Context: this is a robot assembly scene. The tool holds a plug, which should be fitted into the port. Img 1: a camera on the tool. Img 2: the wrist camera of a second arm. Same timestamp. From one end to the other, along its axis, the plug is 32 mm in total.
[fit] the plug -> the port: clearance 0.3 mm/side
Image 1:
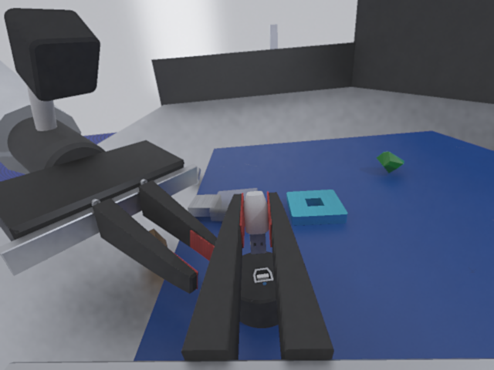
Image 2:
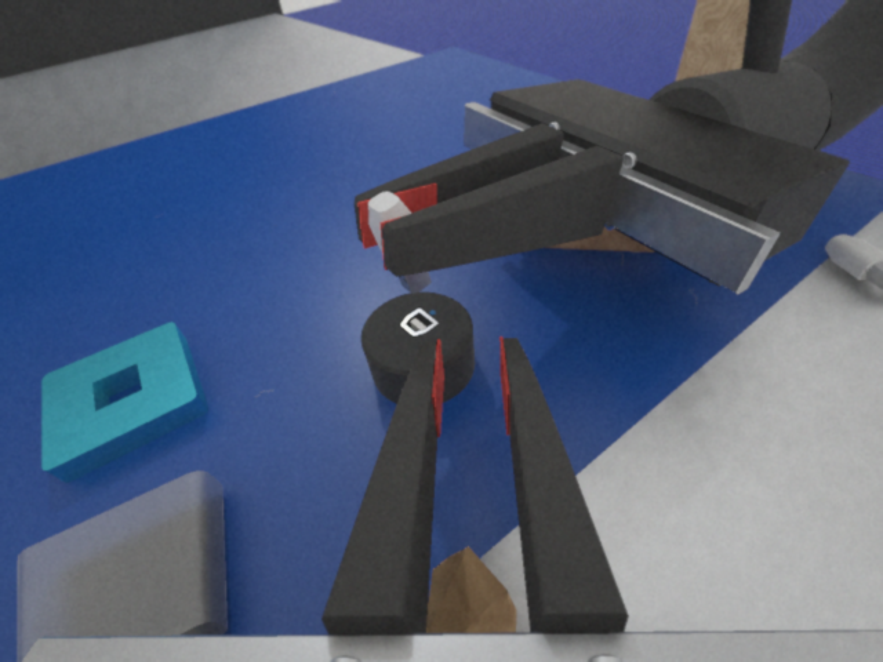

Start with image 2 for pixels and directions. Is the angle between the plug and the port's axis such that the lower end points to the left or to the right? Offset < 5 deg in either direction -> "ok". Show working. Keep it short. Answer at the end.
Lower end at (416, 283)
30 mm back along its center line: (385, 207)
If it were straight, that would be at (401, 200)
The difference has a component of 16.5 px to the left
At about 3.73 px/mm, that's 16.5 / 3.73 = 4.4 mm
Its tail end leans asin(4.4 / 30) = 8° that way, so its lower end points to the right
So: right
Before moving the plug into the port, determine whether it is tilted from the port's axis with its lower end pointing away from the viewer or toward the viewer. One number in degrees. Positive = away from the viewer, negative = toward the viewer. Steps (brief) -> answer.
If it were straight, the plug would be seen about 50° from end-on
It's seen about 47° from end-on
Its tail end leans 50 - 47 = 3° toward the viewer, so its lower end points away from the viewer
So: 3
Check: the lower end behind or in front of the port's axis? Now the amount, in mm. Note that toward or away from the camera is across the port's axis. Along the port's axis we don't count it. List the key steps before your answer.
Image 2: lower end at (416, 283), port at (418, 322)
Image 1: lower end at (258, 250), port at (262, 274)
Let g be the gap along the axis, d the offset away from image 2's camera, and s the offset to the right in image 2
s ≈ 1.6 mm
In image 2 it looks 12.4 mm out along the axis: 0.7 g + 0.71 d - 0.01 s = 12.4
In image 1 it looks 12.4 mm out along the axis: 0.71 g - 0.31 d - 0.64 s = 12.4
Solving: g = 18.6 mm, d = -0.8 mm
So: 0.8 mm in front
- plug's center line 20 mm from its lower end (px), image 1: (256, 215)
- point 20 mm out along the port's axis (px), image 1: (260, 246)
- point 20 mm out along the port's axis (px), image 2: (410, 279)
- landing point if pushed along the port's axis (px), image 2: (422, 323)
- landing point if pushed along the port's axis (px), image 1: (260, 276)
